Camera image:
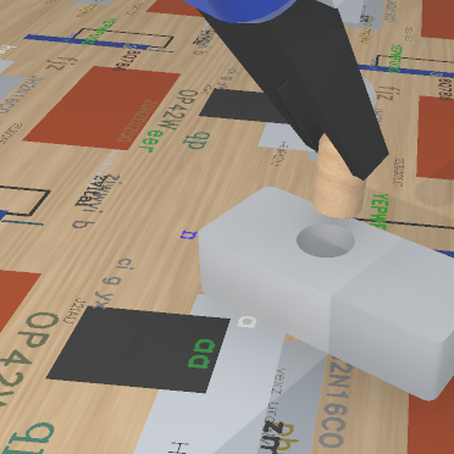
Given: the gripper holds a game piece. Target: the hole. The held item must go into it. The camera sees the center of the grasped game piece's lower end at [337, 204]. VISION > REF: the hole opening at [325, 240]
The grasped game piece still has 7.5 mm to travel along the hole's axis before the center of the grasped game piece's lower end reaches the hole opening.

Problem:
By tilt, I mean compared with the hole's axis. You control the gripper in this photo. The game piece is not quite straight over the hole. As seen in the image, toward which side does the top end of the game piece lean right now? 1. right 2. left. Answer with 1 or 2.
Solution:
1
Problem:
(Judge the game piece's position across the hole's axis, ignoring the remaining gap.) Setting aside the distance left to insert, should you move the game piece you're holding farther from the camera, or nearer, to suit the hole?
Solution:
Nearer
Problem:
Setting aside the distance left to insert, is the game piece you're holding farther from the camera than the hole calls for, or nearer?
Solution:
Farther
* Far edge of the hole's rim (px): [326, 223]
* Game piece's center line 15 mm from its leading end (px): [341, 172]
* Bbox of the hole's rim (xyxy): [296, 223, 354, 257]
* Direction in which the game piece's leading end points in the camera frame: [-0.14, 0.83, 0.54]
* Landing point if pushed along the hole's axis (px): [336, 220]
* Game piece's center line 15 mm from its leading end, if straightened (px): [339, 172]
